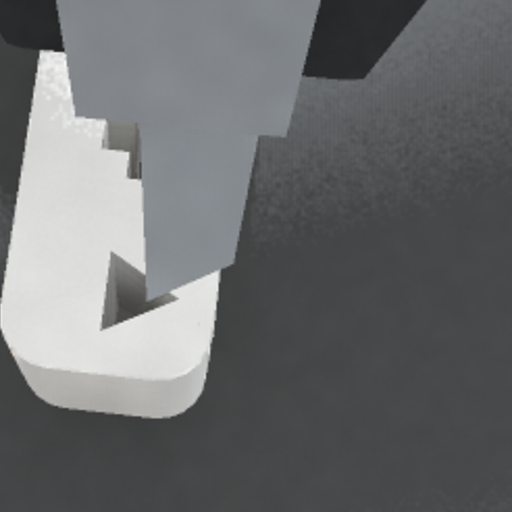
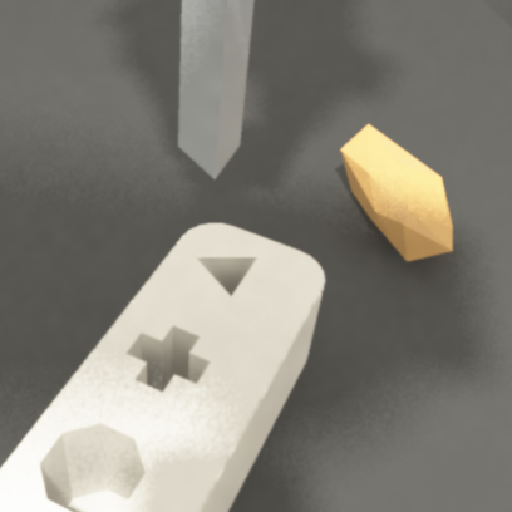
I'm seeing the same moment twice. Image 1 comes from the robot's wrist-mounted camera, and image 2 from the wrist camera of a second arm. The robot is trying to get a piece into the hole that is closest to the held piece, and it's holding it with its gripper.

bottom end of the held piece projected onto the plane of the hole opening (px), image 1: (175, 322)
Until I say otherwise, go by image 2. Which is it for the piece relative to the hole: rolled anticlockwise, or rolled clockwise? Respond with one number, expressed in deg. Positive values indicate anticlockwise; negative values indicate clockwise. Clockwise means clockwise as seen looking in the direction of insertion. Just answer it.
2
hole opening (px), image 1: (130, 293)
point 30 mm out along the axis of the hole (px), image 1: (123, 219)
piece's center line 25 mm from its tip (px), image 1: (182, 177)
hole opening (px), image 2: (228, 270)
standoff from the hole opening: 28.5 mm
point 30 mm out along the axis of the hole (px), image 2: (237, 174)
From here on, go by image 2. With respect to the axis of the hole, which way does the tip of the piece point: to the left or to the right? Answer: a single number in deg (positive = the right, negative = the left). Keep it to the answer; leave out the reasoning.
0
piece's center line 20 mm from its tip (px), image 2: (215, 79)
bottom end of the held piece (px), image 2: (210, 156)
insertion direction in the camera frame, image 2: [-0.05, 0.69, 0.72]
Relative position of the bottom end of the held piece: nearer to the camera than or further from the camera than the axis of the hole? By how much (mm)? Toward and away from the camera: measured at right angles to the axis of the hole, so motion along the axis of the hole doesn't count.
7.5 mm further
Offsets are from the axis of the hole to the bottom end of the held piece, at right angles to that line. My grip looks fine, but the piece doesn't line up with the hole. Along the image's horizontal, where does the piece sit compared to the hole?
To the left of it.
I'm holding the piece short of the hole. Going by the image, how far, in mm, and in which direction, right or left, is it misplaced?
6.3 mm, left
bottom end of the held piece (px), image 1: (178, 259)
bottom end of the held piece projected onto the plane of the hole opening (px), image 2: (205, 247)
